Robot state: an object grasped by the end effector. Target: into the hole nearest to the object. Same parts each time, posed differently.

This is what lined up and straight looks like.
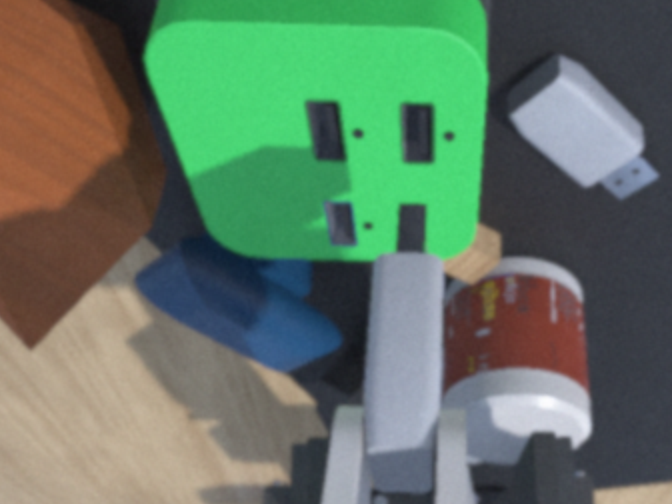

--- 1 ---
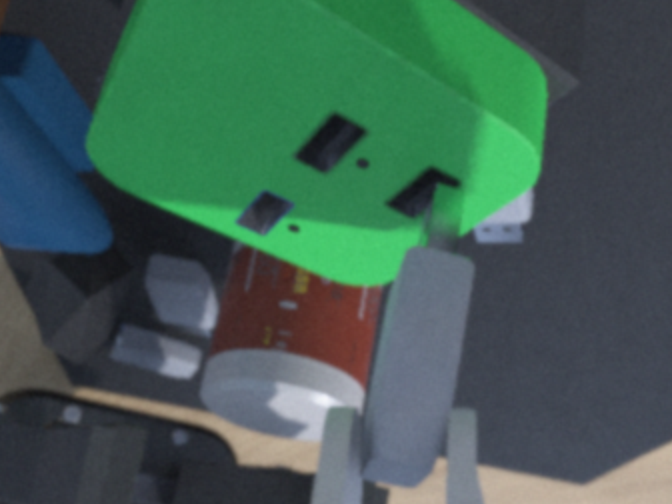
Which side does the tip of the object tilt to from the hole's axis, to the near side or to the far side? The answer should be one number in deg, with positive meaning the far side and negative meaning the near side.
-3
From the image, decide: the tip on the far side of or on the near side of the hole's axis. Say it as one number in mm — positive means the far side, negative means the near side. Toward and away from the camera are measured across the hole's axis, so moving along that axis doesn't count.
1.8
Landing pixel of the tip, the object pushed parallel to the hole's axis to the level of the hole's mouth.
(443, 204)
